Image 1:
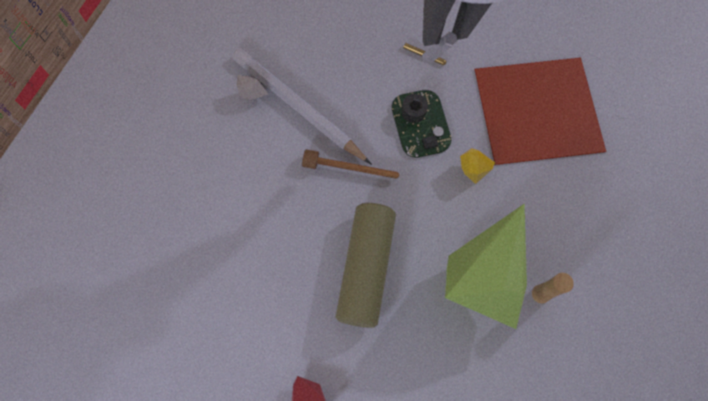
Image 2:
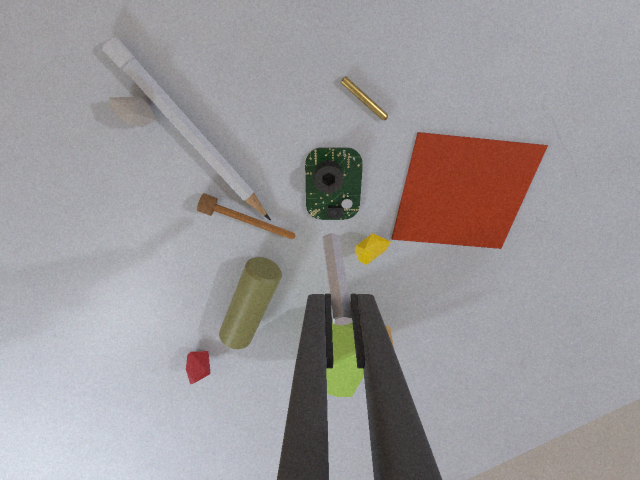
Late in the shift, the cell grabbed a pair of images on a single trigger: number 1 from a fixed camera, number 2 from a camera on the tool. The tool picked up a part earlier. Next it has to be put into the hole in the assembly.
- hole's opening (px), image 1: (415, 105)
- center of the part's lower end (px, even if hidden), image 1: (428, 57)
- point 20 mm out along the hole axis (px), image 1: (418, 92)
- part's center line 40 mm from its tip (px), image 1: (448, 40)
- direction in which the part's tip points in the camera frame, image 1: [-0.18, 0.03, 0.98]
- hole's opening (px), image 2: (328, 180)
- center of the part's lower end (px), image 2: (330, 238)
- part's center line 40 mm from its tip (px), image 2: (341, 313)
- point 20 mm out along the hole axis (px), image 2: (329, 193)
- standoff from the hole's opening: 69.1 mm
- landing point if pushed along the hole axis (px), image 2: (328, 181)
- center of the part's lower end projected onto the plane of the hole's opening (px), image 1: (415, 106)
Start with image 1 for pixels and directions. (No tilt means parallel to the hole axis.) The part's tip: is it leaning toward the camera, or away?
away
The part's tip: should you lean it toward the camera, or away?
toward
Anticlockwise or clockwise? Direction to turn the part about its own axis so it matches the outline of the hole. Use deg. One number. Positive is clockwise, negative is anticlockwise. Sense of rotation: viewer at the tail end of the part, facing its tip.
0
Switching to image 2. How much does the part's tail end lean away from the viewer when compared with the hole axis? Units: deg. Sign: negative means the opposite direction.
18
